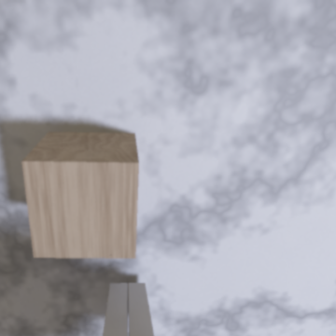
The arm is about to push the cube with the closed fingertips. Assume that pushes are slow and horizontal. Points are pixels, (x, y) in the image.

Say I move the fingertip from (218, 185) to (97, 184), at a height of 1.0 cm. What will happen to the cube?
It slides along with almost no turn.
